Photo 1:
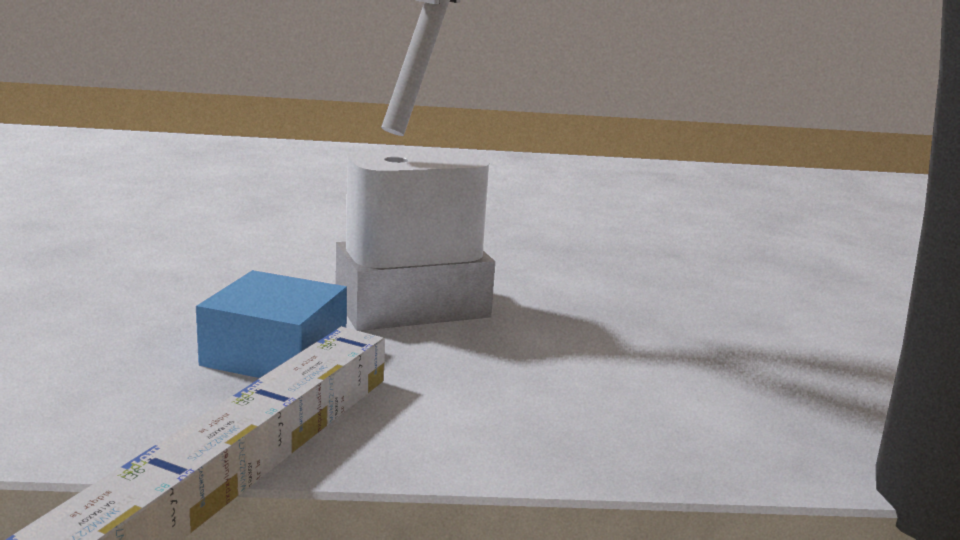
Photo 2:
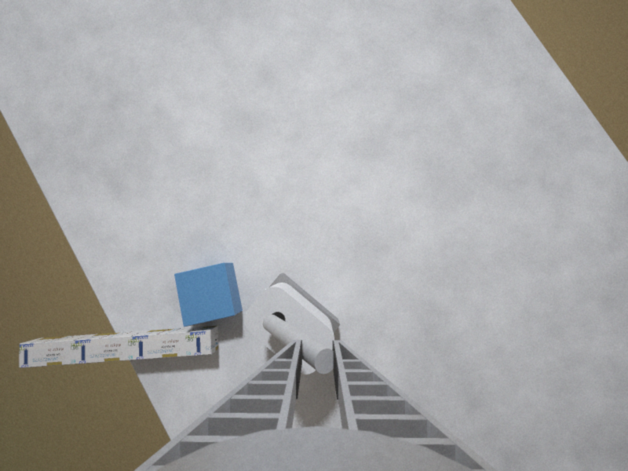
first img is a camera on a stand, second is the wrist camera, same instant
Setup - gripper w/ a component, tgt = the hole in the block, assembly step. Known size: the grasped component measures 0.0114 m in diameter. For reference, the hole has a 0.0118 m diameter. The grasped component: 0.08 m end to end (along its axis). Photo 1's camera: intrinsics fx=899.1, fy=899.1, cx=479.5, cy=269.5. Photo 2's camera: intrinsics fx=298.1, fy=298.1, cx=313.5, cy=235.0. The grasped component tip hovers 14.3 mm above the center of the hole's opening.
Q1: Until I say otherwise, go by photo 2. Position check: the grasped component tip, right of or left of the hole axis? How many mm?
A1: left, 3 mm
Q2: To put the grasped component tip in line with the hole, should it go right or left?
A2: right
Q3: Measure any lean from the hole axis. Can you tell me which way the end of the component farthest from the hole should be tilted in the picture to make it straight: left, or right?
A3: Left
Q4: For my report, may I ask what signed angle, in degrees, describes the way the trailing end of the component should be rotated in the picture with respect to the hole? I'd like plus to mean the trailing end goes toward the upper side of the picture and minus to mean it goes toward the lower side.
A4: +3°
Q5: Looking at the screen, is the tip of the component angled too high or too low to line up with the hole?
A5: Too high
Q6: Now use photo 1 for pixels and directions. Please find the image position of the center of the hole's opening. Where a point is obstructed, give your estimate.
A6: [396, 159]
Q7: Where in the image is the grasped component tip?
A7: [392, 131]
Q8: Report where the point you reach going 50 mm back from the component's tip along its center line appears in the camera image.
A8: [425, 34]
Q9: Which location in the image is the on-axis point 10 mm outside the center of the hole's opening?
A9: [397, 139]
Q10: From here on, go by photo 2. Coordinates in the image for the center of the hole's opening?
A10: [277, 320]
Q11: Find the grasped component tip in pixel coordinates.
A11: [270, 322]
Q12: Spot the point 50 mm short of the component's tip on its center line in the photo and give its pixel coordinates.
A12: [299, 342]
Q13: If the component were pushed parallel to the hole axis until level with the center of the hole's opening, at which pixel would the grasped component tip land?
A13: [273, 318]
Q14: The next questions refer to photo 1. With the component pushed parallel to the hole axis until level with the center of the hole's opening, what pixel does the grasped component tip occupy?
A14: [391, 160]
